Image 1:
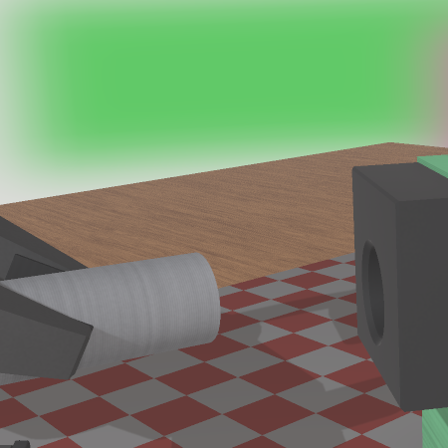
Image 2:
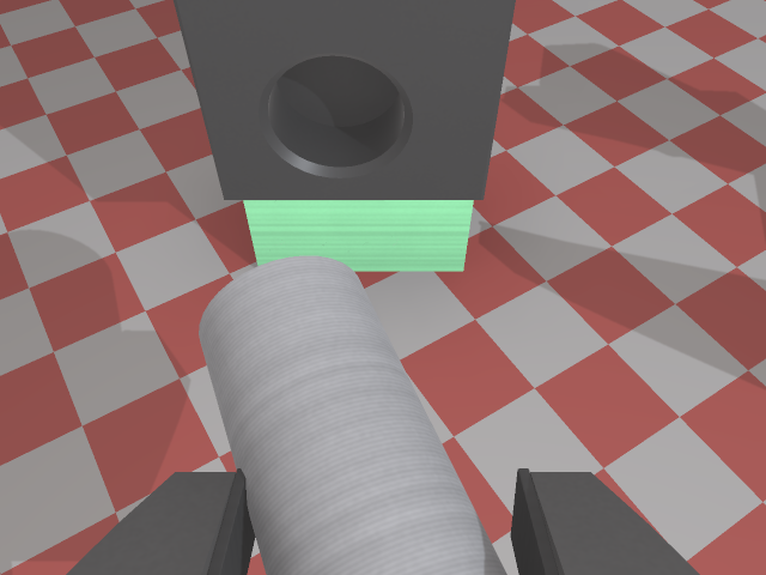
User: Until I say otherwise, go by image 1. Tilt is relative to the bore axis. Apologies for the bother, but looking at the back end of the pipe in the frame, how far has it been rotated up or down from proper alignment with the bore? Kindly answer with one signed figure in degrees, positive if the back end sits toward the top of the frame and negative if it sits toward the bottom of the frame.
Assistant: -5°
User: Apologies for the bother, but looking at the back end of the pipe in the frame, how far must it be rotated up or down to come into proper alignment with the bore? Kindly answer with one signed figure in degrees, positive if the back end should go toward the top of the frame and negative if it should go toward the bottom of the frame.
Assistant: +5°
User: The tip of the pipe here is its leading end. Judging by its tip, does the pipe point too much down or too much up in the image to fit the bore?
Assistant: up
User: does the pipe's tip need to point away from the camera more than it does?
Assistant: no
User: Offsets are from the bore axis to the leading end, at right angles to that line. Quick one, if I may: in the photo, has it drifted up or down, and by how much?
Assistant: Up, 2.7 mm
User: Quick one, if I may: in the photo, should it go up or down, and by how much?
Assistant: Down, 2.7 mm
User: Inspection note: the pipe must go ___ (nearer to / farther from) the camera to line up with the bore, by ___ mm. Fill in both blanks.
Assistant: Nearer to, 5.1 mm
